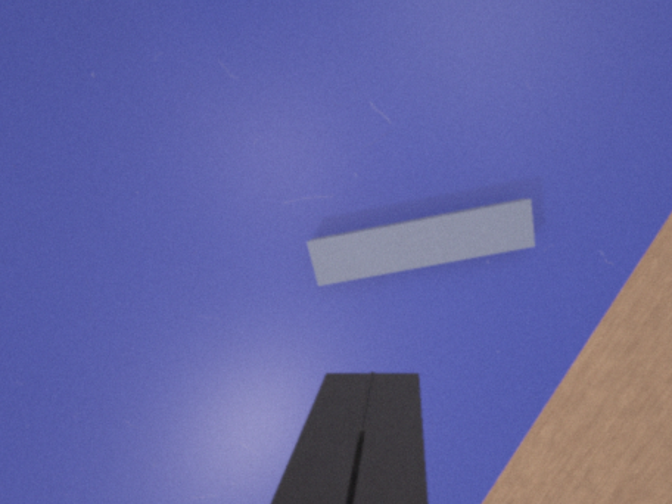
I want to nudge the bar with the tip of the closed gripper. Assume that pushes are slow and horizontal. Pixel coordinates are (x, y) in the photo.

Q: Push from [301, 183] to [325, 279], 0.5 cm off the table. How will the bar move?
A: It slides, and turns counterclockwise by about 20° (seen from above).

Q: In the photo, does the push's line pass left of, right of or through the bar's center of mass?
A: Left of it

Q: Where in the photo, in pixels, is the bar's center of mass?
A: [420, 242]
